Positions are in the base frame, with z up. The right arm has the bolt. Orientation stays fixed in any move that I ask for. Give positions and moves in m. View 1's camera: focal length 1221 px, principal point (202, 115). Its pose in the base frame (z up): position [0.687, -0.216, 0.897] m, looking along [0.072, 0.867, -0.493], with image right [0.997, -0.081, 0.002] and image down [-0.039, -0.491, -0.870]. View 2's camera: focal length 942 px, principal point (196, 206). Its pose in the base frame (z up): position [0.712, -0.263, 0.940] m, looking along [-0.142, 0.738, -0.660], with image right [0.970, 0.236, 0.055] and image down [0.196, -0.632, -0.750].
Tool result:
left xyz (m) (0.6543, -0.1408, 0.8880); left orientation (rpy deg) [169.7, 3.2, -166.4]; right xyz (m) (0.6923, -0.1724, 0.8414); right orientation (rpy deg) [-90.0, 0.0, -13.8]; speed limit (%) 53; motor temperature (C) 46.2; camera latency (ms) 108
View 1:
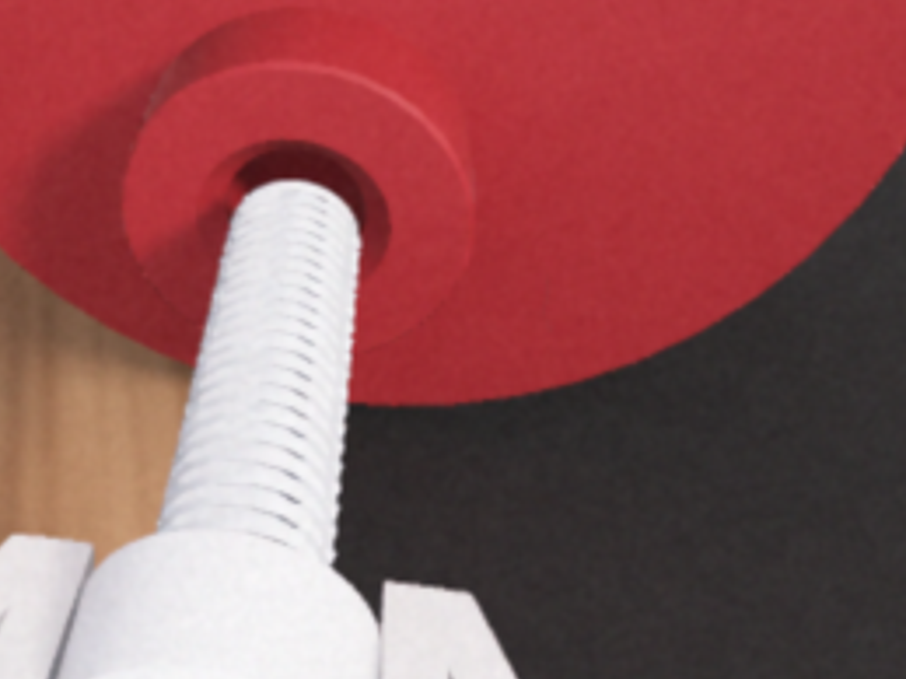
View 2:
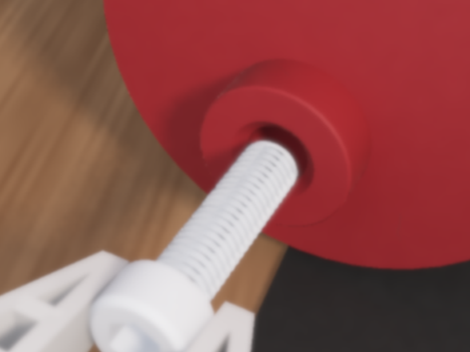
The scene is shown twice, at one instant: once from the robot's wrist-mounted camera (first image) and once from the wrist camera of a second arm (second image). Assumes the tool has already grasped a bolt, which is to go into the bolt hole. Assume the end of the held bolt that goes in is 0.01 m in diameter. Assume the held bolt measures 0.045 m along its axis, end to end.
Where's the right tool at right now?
(0.6923, -0.1724, 0.8414)
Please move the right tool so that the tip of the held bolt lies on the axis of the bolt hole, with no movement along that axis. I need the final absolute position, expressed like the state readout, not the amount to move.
(0.6920, -0.1723, 0.8415)
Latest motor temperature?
46.2 C
